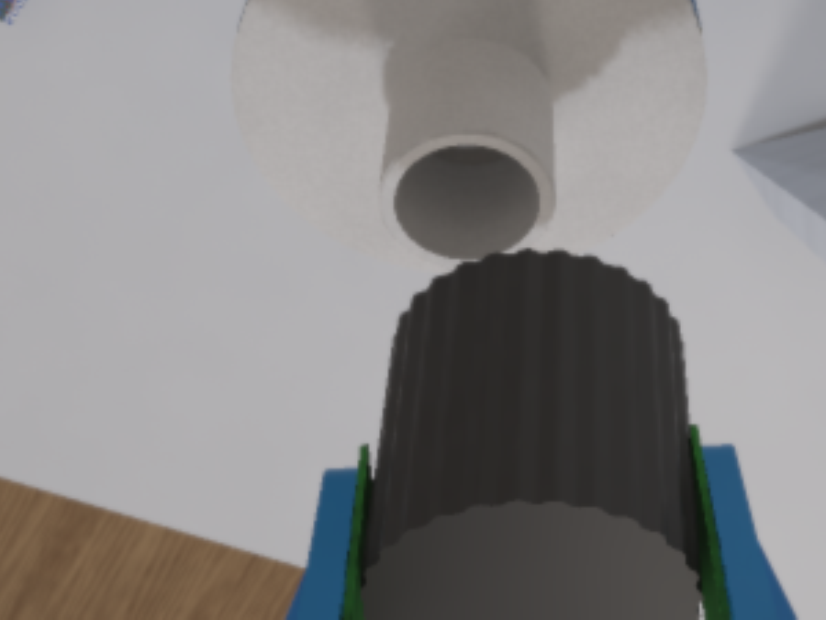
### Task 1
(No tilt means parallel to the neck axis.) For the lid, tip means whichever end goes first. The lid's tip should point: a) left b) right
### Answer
a

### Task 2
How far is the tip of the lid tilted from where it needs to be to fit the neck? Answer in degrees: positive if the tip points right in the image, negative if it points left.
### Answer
+2°

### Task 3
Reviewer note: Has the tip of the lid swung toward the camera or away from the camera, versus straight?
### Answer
The tip has swung 5° toward the camera.

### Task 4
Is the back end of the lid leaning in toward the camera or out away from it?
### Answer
away

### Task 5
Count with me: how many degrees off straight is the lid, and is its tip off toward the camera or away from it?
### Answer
5 degrees, toward the camera.

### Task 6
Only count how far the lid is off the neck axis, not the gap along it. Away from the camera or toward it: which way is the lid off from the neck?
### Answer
toward

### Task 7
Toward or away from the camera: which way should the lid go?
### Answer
Away from the camera

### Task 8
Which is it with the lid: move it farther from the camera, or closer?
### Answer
Move it farther from the camera, 5.8 mm.

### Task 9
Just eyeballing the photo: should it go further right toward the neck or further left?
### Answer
It should go further left.
